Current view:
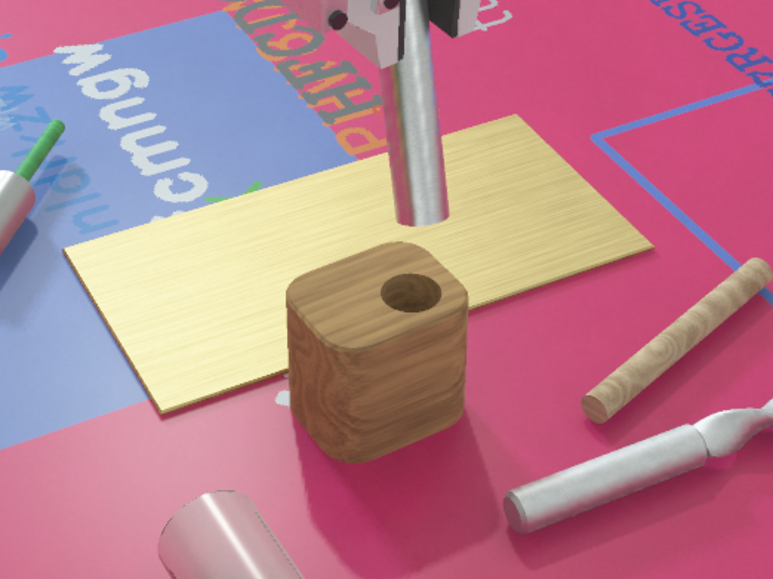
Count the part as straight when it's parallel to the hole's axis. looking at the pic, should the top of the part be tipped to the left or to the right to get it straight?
right
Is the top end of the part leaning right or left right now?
Left
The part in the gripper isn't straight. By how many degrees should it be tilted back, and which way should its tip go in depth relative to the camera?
19°, tip away from the camera
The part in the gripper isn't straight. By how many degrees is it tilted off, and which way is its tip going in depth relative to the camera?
19°, tip toward the camera
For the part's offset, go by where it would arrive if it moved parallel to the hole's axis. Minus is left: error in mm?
3 mm
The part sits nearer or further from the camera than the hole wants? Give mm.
Nearer, 3 mm.
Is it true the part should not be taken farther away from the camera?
No
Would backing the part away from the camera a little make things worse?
No
